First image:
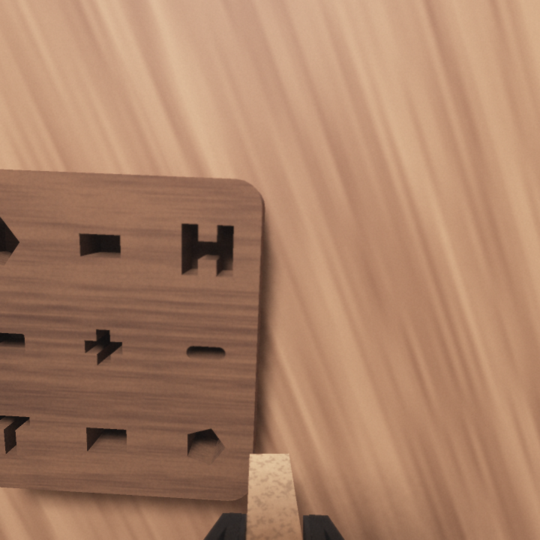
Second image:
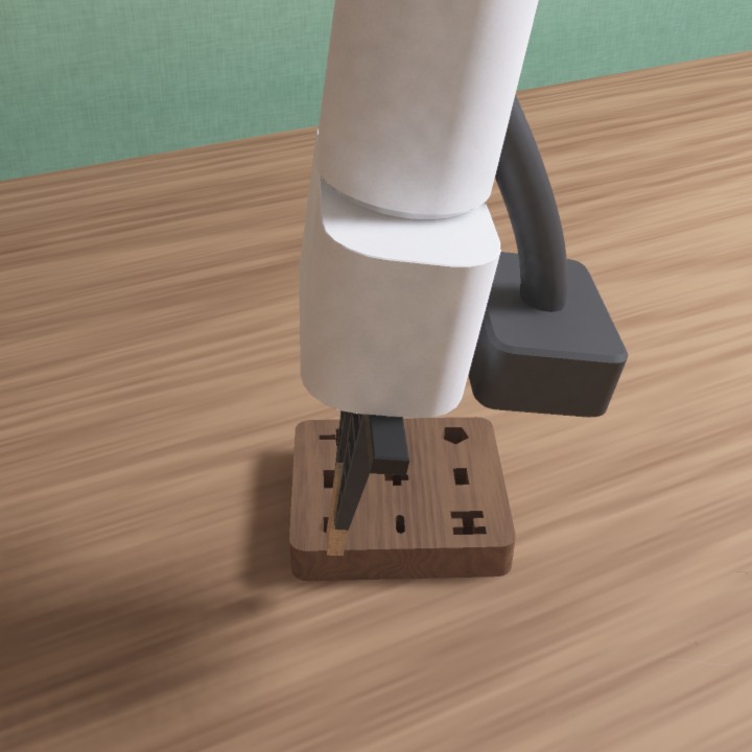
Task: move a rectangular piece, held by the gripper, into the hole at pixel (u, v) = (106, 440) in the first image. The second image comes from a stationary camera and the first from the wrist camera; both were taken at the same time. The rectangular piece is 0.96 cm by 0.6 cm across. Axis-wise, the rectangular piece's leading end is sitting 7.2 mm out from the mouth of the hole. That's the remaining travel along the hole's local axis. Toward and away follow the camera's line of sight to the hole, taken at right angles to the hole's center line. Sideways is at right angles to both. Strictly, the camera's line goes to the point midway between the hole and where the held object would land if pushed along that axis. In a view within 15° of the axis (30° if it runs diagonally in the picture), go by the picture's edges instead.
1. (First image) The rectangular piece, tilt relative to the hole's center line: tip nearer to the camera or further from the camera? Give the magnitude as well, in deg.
further, 8°
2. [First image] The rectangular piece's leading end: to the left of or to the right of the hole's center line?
right
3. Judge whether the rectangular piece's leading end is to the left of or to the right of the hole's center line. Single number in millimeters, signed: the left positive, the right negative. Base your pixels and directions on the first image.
-41.0
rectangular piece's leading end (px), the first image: [269, 465]
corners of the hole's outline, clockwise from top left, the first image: [86, 427], [126, 429], [127, 454], [87, 451]
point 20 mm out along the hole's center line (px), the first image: [61, 500]
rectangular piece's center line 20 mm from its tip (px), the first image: [272, 527]
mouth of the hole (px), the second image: [332, 478]
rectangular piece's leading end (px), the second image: [334, 545]
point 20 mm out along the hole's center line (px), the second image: [331, 441]
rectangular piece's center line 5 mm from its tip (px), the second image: [335, 536]
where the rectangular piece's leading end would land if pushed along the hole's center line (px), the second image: [334, 559]
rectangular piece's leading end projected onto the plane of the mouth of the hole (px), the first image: [270, 446]
